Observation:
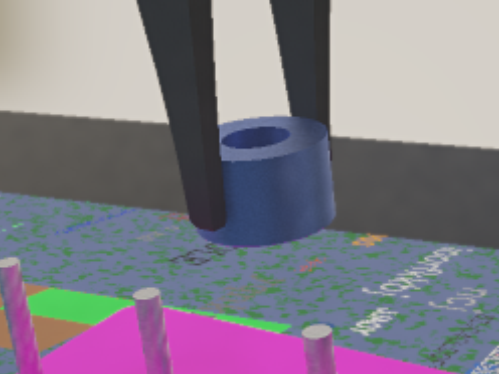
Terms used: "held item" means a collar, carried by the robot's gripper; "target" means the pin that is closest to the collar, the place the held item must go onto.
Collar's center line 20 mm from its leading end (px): (256, 139)
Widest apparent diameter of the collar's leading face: 140 px
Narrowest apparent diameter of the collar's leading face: 51 px
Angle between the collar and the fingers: 0 deg
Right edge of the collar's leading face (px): (335, 211)
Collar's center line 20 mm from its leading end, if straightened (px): (255, 139)
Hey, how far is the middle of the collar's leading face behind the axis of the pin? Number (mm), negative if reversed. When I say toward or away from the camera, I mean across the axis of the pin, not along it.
8
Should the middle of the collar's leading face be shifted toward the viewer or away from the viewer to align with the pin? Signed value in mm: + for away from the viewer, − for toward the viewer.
-8
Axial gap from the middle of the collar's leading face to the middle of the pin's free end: 27 mm
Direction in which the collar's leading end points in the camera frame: [0.10, 0.94, 0.34]
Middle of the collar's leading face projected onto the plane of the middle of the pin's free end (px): (279, 321)
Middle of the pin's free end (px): (316, 331)
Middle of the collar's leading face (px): (265, 219)
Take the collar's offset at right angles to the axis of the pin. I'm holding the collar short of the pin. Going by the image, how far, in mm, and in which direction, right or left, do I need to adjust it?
9 mm, right
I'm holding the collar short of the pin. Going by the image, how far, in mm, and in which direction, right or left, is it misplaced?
9 mm, left
